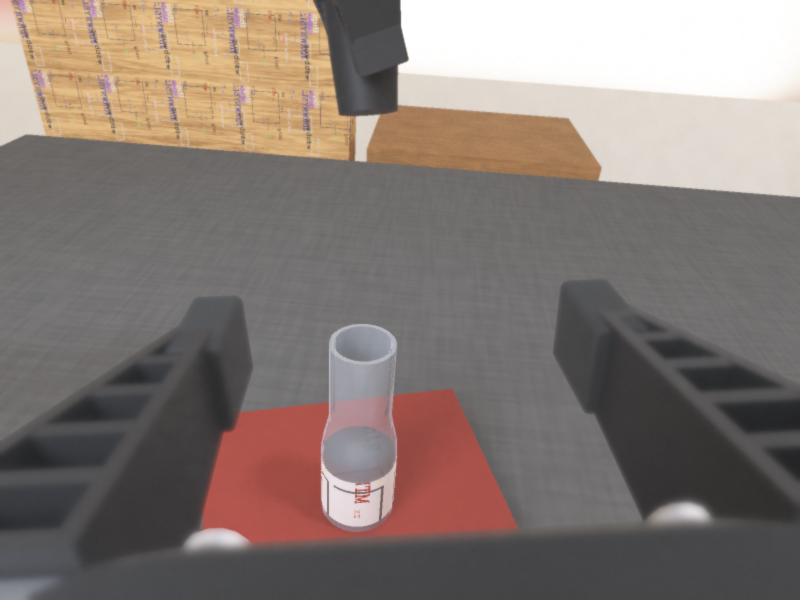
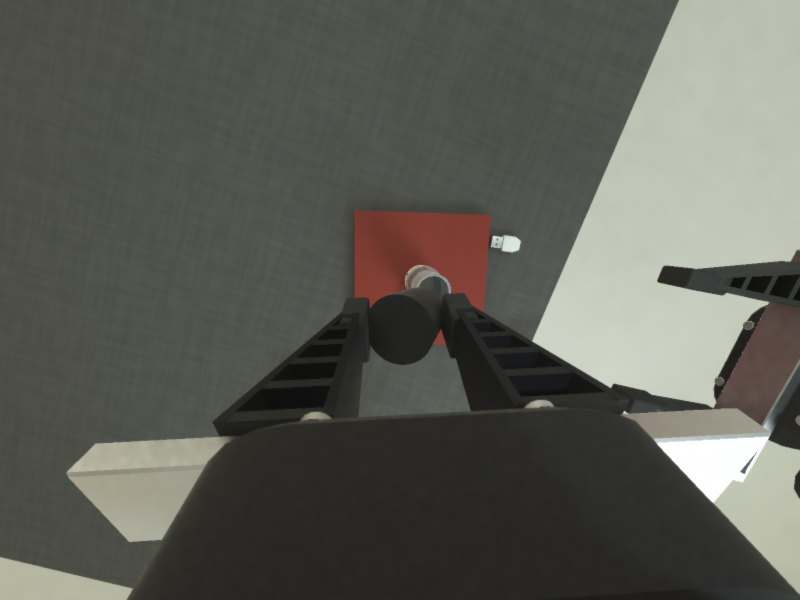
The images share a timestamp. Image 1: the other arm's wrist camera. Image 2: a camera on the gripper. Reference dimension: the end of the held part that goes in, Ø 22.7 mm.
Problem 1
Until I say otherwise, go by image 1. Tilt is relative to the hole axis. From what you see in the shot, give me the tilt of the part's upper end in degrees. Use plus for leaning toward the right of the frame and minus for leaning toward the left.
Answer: -6.6°

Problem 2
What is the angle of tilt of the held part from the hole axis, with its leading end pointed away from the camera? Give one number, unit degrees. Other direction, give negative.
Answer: -20.0

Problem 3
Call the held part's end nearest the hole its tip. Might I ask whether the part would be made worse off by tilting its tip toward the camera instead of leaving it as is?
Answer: Yes

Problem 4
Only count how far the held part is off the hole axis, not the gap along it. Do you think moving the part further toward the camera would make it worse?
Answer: No

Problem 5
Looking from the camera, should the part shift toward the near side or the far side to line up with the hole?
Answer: Near side
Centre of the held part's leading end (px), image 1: x=368, y=112
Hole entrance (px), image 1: x=363, y=343
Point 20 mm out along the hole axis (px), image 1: x=364, y=300
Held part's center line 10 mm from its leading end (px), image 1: x=366, y=81
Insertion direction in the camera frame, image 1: [-0.05, 0.85, 0.53]
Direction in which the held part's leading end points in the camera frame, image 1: [0.07, 0.98, 0.21]
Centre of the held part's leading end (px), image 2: x=424, y=308
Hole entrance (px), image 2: x=433, y=291
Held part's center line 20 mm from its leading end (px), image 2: x=410, y=319
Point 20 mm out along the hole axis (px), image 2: x=437, y=295
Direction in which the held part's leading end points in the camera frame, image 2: [0.33, -0.18, 0.93]
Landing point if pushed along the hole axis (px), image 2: x=410, y=287
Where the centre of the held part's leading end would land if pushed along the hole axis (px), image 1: x=361, y=318
